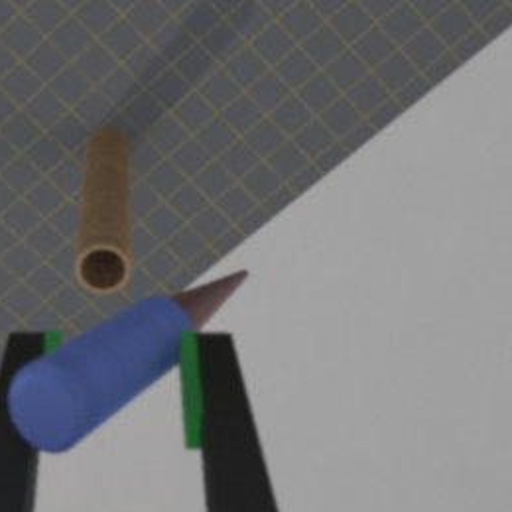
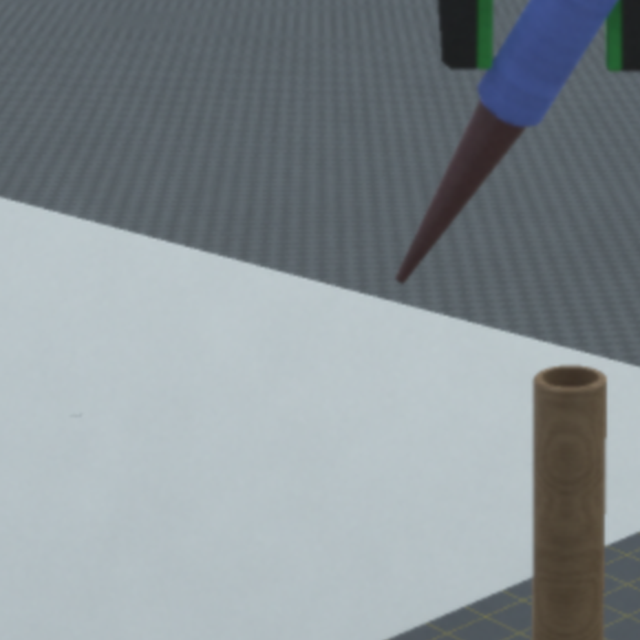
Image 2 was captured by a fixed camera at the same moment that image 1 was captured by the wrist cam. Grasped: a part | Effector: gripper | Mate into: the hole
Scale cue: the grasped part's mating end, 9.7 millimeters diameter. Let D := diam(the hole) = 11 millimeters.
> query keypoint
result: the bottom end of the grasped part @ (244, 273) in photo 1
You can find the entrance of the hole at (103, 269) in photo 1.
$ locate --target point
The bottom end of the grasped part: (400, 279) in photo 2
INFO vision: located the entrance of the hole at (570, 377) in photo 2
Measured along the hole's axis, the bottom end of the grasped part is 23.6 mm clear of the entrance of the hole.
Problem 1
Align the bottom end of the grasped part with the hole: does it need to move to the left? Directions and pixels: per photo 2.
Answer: No
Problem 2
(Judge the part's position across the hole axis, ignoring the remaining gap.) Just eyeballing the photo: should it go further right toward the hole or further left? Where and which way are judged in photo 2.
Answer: It should go further right.
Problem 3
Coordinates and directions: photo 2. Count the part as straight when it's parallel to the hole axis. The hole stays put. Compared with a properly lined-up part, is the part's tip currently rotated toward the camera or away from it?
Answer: The tip is rotated 17° away from the camera.
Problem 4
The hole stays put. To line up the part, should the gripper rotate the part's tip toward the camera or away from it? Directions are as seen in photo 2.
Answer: Rotate the tip 17° toward the camera.
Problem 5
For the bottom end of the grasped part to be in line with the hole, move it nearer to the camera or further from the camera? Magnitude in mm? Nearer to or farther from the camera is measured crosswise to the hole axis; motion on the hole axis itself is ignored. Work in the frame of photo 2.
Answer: Further, 12.0 mm
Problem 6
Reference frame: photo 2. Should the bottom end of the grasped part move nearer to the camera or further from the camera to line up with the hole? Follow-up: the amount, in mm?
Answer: Further, 12.0 mm
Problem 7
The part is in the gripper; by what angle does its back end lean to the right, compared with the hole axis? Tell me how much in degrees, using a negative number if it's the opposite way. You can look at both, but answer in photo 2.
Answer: +28
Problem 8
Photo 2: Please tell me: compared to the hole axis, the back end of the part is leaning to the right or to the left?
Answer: Right
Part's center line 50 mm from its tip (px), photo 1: (136, 347)
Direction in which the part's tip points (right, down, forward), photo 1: [0.47, -0.03, 0.88]
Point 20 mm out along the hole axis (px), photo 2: (571, 276)
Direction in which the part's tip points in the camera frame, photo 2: [-0.53, 0.75, 0.39]
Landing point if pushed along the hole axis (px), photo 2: (401, 402)
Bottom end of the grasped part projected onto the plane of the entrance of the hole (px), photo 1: (231, 221)
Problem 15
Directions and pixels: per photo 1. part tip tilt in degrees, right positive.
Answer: 27
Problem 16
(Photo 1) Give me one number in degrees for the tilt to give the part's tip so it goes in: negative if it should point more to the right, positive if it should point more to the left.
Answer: +27°
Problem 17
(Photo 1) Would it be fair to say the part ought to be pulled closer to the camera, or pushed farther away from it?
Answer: pushed
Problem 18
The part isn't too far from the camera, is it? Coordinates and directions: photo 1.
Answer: No, it isn't.
